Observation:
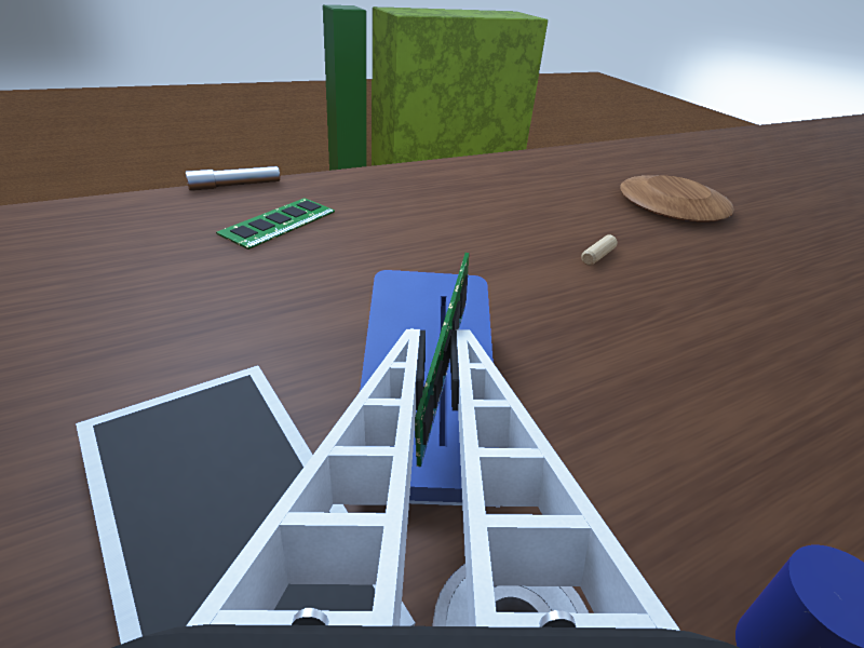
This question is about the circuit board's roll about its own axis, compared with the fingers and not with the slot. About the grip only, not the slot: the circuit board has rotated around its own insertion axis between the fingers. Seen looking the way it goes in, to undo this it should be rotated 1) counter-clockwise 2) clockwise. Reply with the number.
1

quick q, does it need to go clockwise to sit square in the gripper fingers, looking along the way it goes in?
no

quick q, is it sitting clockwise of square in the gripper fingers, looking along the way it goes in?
yes

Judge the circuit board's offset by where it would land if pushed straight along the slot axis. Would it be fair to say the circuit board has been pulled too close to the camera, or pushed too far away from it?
pulled

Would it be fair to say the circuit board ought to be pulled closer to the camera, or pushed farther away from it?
pushed

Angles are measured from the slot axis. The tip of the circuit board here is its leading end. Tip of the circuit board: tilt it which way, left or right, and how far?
4° to the left

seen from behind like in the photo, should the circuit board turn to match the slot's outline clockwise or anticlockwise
anticlockwise

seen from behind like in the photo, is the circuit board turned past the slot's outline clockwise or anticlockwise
clockwise

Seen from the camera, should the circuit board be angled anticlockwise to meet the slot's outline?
Yes
